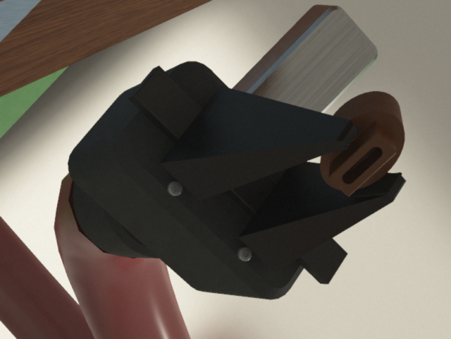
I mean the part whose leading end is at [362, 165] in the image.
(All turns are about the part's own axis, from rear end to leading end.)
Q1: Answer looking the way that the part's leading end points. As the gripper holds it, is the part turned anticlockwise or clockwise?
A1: clockwise
